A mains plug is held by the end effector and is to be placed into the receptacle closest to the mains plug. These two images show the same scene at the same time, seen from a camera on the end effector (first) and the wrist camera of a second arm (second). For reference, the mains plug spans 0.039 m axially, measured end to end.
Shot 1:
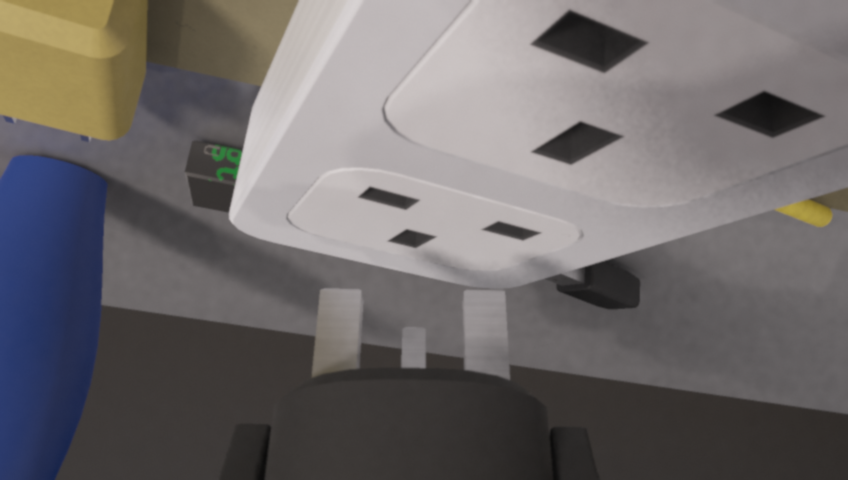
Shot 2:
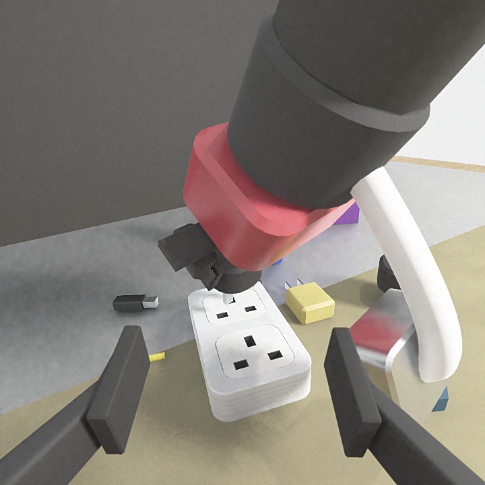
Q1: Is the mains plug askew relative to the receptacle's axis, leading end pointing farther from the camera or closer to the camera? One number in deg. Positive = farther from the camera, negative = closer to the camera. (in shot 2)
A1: +14.4

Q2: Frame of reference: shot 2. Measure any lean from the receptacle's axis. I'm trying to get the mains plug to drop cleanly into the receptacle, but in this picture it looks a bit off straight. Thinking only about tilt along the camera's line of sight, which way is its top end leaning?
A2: Toward the camera

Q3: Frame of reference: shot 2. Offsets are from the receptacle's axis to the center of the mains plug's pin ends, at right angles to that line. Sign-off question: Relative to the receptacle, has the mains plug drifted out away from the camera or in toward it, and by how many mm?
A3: Out away from the camera, 1.4 mm

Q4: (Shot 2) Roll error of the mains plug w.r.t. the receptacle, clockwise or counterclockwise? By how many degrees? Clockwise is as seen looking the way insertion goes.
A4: 24.9 deg counterclockwise

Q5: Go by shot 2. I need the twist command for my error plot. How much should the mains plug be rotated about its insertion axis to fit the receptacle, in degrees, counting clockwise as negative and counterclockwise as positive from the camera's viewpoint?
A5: -24.9°
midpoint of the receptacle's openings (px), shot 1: x=428, y=229
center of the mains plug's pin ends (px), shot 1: x=413, y=317
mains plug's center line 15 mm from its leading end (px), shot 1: x=412, y=406
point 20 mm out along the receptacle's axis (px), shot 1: x=413, y=344
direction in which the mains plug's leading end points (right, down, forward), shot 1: [0.01, -0.86, 0.50]
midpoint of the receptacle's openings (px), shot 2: x=233, y=304
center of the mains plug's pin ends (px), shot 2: x=231, y=287
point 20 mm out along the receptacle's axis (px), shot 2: x=231, y=283
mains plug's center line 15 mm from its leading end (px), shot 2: x=230, y=273
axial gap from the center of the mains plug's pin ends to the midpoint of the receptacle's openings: 15.4 mm
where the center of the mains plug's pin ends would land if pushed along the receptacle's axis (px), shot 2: x=232, y=303
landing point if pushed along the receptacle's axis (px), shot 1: x=424, y=231

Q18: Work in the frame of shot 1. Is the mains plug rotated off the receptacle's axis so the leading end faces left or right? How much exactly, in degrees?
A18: 5.7 deg left
